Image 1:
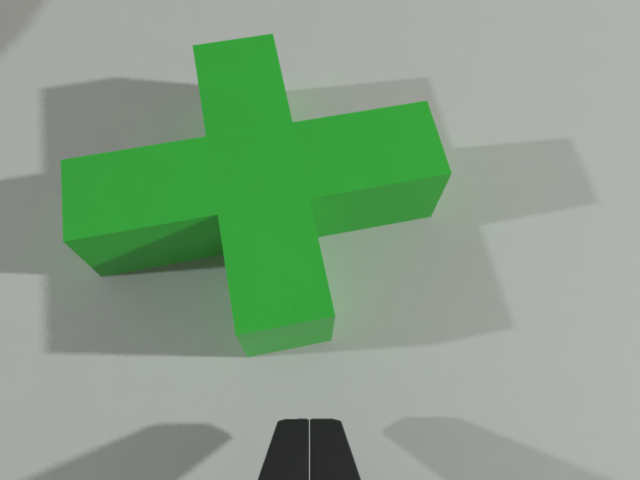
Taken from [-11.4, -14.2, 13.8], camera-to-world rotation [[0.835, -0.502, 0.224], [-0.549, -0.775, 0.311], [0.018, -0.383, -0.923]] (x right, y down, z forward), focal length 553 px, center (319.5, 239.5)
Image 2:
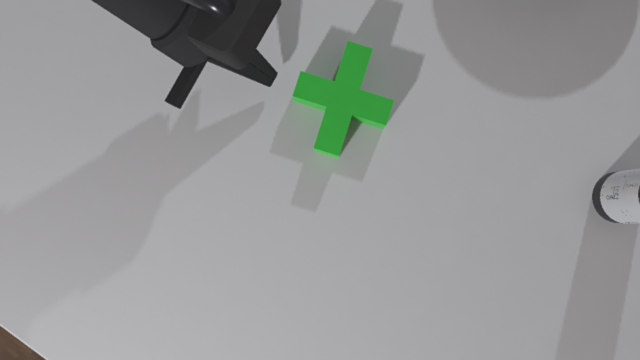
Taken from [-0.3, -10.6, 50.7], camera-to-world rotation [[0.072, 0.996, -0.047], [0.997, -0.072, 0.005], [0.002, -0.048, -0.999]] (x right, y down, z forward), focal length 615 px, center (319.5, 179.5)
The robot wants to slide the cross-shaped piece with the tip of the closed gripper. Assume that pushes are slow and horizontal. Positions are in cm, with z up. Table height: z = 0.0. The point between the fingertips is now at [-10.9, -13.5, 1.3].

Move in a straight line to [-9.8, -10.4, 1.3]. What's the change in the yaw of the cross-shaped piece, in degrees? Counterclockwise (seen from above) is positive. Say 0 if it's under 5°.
0

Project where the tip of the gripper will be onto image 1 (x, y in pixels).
[279, 282]

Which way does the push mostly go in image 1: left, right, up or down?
up

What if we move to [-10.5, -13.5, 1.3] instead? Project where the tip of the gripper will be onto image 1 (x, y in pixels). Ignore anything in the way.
[325, 414]
